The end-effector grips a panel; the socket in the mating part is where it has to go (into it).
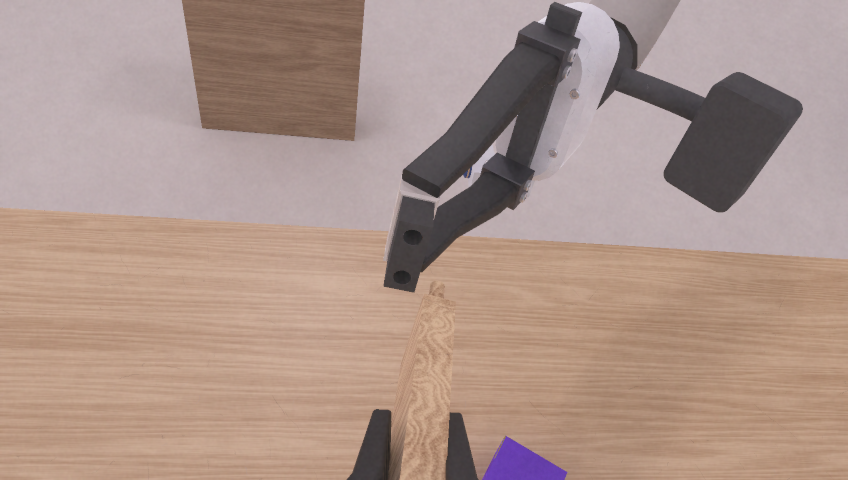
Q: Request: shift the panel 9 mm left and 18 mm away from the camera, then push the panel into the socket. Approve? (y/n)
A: No. That move goes the wrong way. Swing the panel's back end 2° right and 3° away from the camera, pivoting on its leading end. Shift the panel 9 mm left and 18 mm towards the camera. Then push it straight in.
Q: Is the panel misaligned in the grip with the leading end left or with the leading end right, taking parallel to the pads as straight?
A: right
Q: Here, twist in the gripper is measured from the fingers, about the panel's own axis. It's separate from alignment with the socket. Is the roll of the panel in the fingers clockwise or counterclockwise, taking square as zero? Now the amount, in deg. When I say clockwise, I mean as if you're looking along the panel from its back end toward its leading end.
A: 13° clockwise
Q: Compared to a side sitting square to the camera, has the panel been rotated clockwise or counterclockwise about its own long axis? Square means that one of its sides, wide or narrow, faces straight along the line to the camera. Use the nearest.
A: clockwise
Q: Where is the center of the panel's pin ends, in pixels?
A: [430, 304]
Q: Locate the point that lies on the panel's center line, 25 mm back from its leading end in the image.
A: [425, 354]
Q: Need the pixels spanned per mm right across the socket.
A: 2.9
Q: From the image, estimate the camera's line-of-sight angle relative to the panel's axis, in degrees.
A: 39
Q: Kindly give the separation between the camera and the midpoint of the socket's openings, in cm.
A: 19.8 cm
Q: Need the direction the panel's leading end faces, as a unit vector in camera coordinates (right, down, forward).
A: [0.08, -0.54, 0.84]
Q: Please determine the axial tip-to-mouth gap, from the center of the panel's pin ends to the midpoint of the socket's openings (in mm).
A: 3
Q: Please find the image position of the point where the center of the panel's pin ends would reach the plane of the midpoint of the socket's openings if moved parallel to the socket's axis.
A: [430, 298]
